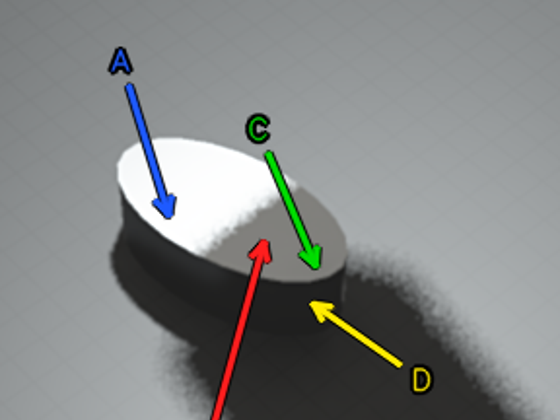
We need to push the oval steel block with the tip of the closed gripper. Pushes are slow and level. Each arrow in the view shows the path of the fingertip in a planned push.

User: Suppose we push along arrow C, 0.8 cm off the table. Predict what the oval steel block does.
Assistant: It slides, and turns clockwise by about 25° (seen from above).
